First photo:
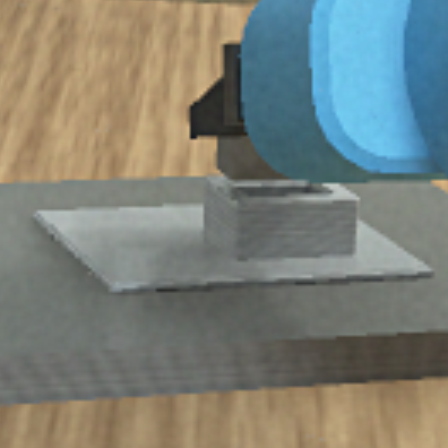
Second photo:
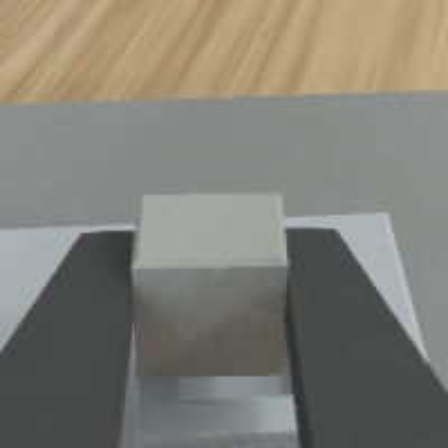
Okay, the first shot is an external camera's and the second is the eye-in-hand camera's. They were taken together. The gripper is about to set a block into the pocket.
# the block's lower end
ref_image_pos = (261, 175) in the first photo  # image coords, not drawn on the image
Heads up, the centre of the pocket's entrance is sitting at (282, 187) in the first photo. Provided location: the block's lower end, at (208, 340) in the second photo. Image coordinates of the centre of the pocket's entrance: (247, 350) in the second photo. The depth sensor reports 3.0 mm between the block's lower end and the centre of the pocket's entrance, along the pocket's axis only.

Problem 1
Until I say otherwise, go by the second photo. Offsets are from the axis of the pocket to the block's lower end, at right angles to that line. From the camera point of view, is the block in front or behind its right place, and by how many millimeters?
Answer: In front, 0.9 mm
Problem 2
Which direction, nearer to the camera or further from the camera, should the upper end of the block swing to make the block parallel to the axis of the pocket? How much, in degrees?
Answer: 0 deg
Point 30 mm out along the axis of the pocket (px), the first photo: (290, 52)
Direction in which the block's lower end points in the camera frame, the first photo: [-0.06, 0.98, 0.20]
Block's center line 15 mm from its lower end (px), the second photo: (209, 256)
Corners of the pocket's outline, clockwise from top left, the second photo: (177, 315), (311, 308), (323, 387), (177, 396)
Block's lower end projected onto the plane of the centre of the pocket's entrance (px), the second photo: (208, 356)
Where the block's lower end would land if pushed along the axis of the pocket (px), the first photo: (260, 189)
